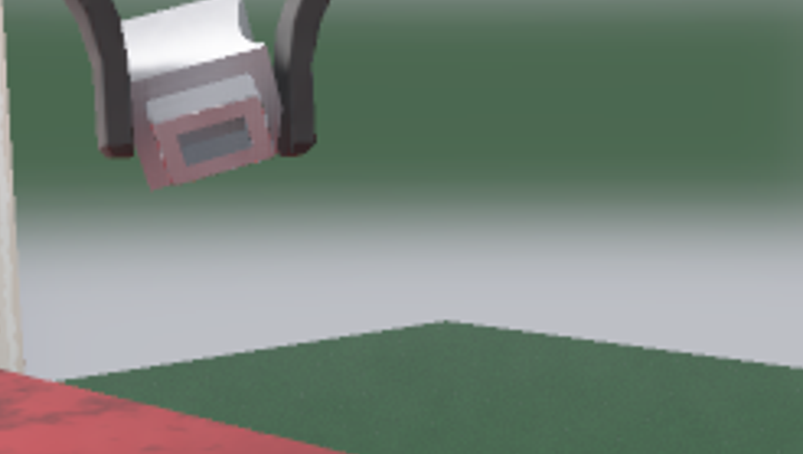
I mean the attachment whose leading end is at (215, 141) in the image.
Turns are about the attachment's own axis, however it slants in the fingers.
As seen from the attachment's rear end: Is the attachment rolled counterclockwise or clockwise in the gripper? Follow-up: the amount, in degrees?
19° clockwise
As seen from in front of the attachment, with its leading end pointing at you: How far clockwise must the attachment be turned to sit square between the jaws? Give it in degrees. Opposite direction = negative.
19
